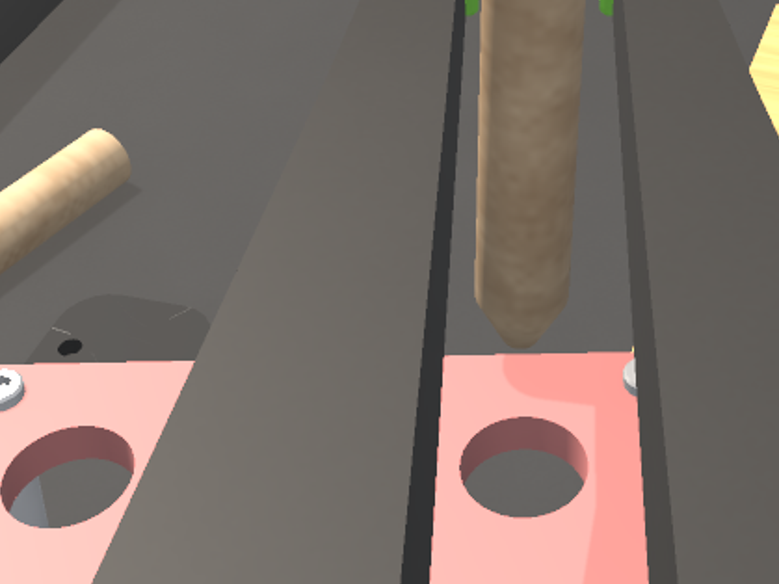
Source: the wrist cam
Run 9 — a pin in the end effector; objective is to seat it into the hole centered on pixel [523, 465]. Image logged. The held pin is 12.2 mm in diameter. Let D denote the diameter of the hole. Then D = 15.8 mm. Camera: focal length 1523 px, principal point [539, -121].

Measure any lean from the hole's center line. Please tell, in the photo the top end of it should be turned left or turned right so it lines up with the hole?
left

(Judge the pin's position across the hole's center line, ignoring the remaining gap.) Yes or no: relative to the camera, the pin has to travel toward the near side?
Yes

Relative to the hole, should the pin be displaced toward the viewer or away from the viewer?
Toward the viewer
